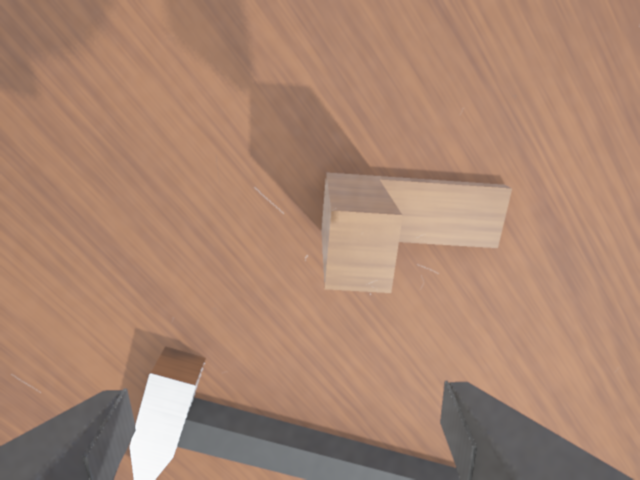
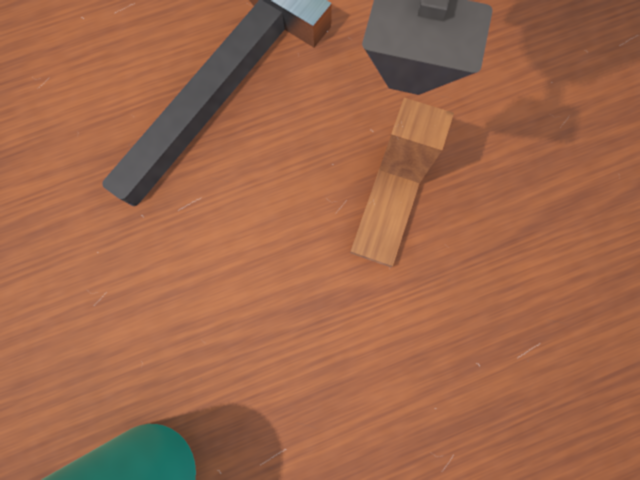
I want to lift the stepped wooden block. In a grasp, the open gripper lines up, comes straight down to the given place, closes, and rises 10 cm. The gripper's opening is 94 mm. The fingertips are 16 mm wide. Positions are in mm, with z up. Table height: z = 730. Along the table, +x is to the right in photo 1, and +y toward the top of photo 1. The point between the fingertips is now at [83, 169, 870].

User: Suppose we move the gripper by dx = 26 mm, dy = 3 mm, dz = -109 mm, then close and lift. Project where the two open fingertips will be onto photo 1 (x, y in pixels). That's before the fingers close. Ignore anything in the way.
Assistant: [259, 256] and [433, 252]

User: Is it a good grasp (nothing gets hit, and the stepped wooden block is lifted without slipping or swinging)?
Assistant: Yes.

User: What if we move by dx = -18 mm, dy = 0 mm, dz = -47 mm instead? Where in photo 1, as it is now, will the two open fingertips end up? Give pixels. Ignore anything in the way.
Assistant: [134, 325] and [365, 319]

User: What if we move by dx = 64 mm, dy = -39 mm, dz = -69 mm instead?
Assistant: [332, 367] and [523, 362]

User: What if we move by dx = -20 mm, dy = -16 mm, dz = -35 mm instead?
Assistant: [123, 377] and [362, 371]

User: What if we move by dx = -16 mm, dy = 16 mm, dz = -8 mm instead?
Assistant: [80, 350] and [386, 343]
